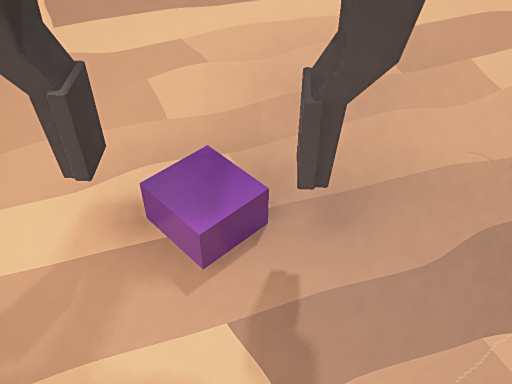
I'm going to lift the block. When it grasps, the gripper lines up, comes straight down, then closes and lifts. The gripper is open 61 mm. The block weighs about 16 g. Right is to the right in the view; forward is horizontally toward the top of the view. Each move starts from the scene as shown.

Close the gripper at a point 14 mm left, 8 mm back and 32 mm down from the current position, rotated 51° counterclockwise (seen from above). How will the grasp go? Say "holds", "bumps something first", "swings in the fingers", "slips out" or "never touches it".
bumps something first

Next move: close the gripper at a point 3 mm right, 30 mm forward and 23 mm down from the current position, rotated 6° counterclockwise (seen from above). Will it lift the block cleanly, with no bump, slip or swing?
No.

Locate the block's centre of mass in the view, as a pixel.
(205, 203)

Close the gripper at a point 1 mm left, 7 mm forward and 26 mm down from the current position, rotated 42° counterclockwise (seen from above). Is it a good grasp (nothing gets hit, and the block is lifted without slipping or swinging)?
Yes

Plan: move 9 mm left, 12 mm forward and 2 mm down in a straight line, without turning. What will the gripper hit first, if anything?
Nothing

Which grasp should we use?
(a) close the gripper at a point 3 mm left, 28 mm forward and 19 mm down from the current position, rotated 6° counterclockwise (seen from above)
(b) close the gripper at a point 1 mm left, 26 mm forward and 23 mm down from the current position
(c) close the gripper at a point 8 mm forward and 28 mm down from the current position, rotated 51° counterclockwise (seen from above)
(c)

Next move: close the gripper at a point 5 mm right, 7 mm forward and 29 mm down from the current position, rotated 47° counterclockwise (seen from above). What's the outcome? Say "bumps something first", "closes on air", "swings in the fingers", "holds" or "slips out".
holds

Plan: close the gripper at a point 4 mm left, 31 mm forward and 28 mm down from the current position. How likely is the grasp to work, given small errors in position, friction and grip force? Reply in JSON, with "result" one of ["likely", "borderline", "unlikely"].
{"result": "unlikely"}

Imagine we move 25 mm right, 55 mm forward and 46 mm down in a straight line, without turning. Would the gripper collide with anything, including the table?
Yes

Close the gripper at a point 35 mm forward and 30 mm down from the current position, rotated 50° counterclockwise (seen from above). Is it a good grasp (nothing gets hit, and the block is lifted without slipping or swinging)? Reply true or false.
false
